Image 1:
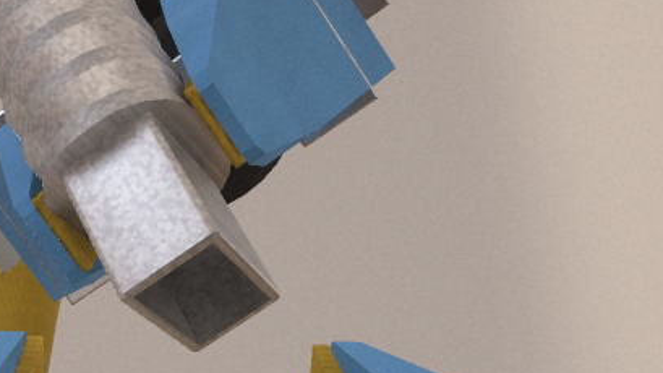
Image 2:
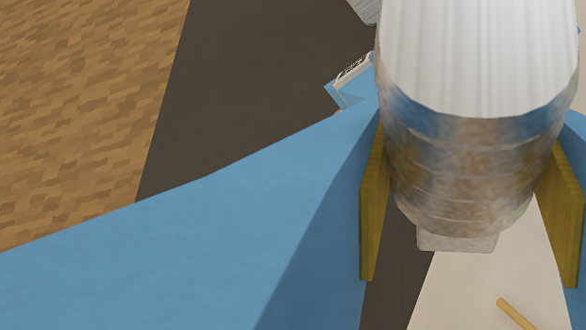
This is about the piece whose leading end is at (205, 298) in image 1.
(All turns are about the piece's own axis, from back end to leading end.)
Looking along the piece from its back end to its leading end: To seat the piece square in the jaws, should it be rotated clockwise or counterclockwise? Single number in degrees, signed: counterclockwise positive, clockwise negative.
1
